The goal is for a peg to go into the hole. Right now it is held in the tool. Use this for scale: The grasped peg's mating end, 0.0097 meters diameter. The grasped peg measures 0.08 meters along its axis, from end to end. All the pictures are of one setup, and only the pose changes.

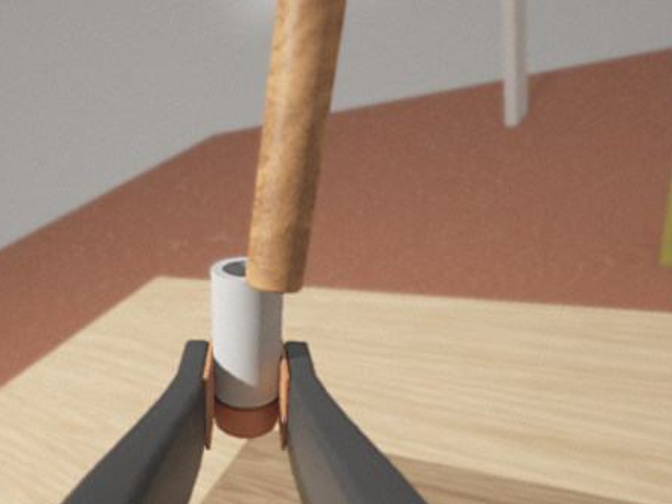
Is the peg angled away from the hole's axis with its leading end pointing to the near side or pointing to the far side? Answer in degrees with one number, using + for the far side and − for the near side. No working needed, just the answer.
-9
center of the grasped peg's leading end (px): (273, 287)

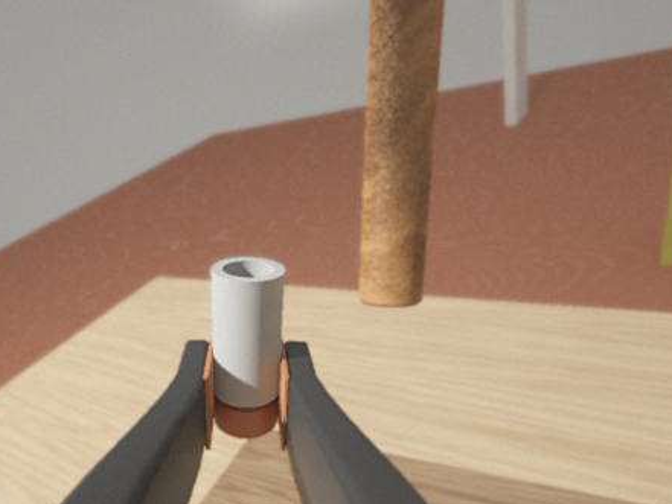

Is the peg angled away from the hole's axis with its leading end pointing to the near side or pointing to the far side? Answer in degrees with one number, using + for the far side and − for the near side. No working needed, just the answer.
-12
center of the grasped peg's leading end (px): (390, 302)

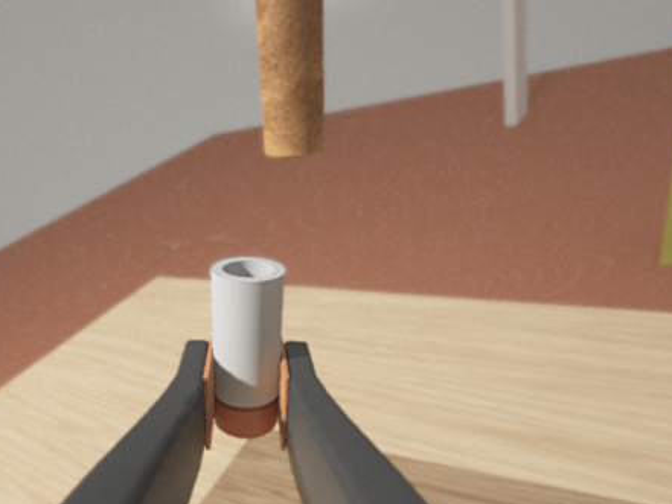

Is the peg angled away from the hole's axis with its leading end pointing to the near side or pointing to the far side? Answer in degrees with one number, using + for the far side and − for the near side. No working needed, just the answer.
+1
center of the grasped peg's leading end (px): (294, 154)

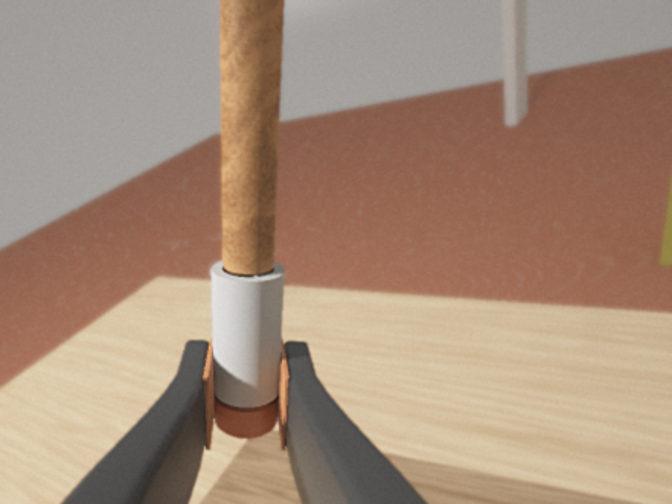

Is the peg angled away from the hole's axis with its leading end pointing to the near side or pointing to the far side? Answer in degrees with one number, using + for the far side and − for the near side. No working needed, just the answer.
0
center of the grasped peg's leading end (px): (248, 267)

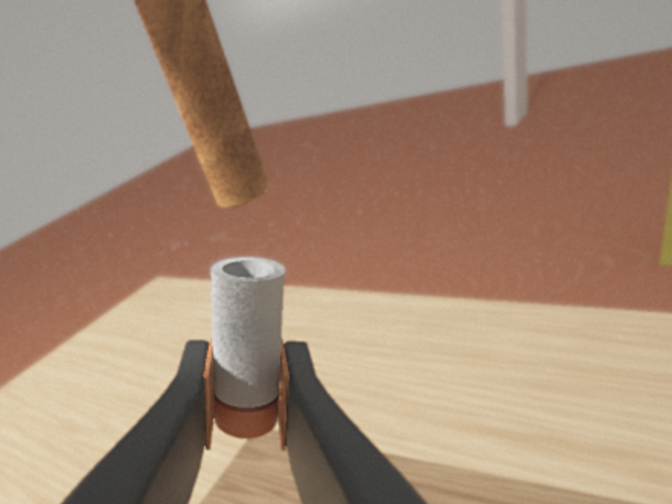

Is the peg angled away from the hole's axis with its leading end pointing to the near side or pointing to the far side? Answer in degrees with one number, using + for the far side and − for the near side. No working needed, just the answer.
+7
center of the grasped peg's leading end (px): (244, 196)

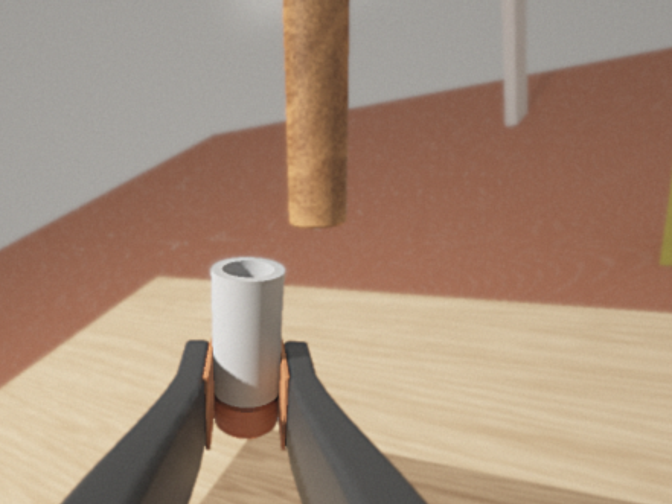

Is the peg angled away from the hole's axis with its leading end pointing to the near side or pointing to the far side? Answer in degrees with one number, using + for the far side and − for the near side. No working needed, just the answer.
-4
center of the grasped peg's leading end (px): (318, 223)

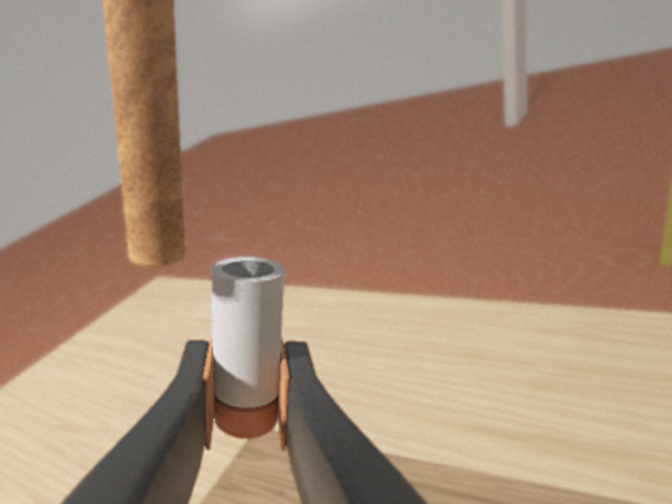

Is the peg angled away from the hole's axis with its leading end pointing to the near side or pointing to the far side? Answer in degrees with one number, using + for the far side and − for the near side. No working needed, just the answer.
0
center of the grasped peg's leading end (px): (158, 259)

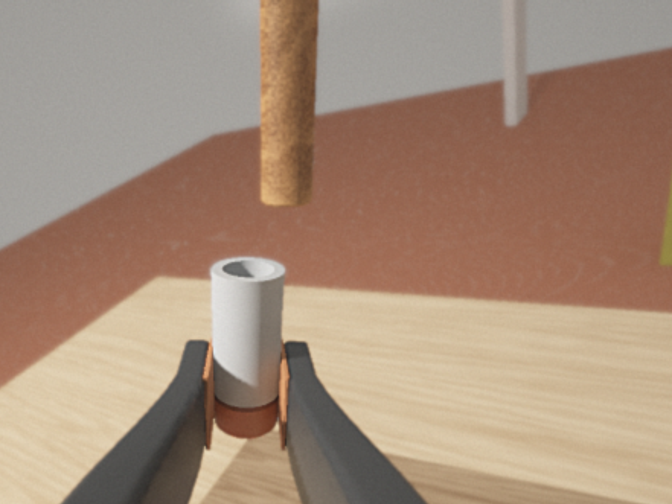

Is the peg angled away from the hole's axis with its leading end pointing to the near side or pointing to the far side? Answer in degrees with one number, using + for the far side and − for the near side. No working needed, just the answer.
-2
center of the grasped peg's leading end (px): (286, 203)
